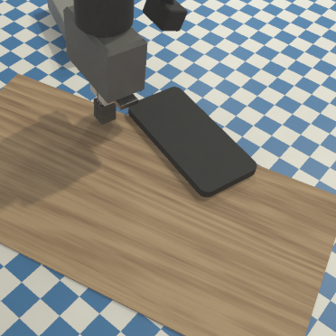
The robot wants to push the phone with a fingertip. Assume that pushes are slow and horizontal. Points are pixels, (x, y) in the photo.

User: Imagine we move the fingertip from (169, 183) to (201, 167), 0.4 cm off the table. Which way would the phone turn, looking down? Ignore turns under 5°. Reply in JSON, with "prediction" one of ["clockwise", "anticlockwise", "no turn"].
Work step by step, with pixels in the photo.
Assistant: In the photo, it goes mostly right.
The center of mass is at (189, 137).
The push's line passes below the center of mass.
Pushing right, below the center of mass, turns it counterclockwise.
Answer: {"prediction": "anticlockwise"}
